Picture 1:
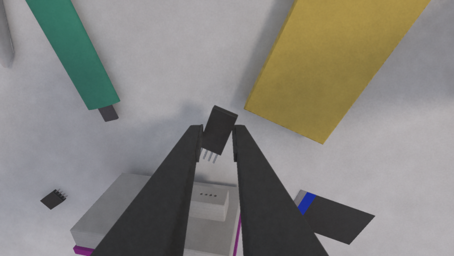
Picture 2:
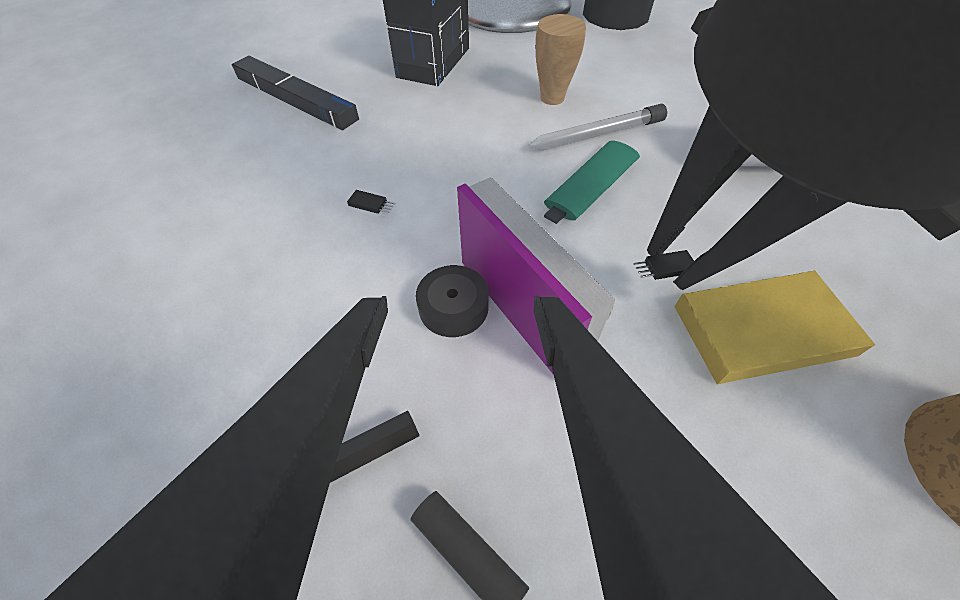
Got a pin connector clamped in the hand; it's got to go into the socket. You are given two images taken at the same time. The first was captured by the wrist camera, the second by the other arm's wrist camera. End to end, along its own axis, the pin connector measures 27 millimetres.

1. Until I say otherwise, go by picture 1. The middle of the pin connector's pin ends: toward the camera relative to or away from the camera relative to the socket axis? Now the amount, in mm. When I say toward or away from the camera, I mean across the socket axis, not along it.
toward, 1.8 mm
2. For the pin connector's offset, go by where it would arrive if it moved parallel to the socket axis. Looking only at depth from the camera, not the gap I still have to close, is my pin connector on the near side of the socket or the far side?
It's on the near side.
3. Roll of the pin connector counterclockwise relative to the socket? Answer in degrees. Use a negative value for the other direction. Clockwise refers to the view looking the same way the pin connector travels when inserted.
0
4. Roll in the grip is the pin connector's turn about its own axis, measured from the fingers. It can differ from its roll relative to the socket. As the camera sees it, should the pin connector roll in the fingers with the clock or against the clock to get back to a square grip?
against the clock
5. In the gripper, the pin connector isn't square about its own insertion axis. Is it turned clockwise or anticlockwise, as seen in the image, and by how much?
clockwise, 12°
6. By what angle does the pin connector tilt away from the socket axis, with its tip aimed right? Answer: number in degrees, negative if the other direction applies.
-20
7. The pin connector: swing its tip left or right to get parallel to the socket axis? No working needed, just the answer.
right
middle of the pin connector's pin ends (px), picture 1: [206, 159]
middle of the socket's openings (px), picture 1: [208, 194]
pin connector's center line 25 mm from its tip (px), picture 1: [224, 115]
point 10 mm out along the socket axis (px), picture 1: [207, 179]
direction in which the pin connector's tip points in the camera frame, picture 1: [-0.35, 0.82, 0.45]
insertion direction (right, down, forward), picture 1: [0.00, 0.89, 0.47]
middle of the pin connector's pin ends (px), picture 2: [637, 270]
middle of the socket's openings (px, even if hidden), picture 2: [596, 295]
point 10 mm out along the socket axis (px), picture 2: [613, 285]
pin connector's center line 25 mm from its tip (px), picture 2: [687, 261]
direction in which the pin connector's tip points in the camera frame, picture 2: [-0.97, 0.16, -0.15]
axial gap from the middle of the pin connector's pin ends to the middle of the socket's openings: 23.7 mm
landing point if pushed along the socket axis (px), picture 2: [597, 293]
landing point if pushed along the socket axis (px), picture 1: [207, 197]
